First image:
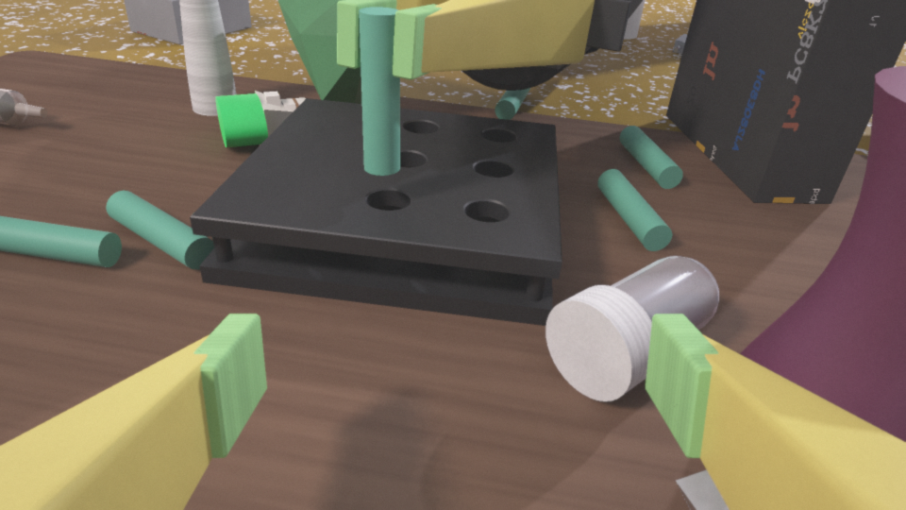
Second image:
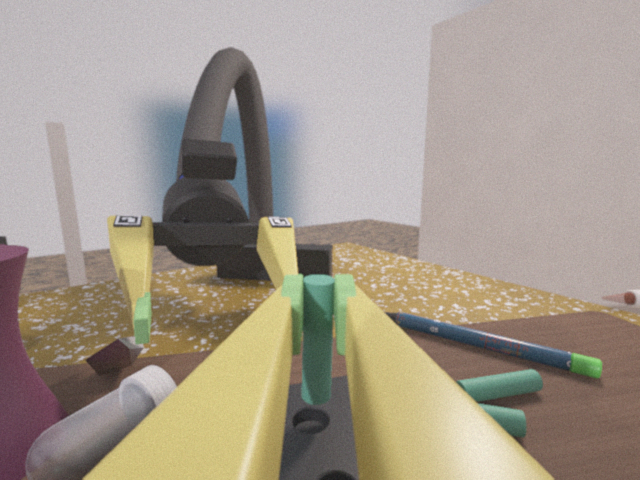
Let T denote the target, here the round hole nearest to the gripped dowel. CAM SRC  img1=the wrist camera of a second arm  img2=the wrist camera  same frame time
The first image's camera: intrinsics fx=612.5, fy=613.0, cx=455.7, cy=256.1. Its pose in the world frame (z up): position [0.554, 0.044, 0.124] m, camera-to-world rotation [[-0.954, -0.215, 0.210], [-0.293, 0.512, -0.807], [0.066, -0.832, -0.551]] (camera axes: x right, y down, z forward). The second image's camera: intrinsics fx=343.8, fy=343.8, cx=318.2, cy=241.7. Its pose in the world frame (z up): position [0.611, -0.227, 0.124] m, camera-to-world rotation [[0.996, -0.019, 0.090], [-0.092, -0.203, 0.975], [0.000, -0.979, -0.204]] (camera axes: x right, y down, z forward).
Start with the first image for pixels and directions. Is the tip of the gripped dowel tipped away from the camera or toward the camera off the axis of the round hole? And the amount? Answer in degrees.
Toward, 1.5°
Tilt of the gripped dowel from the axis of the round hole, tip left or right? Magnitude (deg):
Right, 0.8°
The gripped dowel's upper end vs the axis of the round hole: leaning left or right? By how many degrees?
Left, 0.8°
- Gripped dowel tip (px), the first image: x=382, y=167
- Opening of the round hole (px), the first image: x=388, y=198
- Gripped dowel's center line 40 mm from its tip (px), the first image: x=380, y=31
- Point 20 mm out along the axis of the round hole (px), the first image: x=389, y=138
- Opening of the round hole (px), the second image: x=310, y=419
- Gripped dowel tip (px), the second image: x=316, y=395
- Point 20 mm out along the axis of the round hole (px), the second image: x=310, y=371
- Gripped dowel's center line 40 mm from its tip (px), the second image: x=318, y=293
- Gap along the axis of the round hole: 10.2 mm
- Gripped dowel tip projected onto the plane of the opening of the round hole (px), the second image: x=316, y=418
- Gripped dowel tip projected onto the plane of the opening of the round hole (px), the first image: x=382, y=197
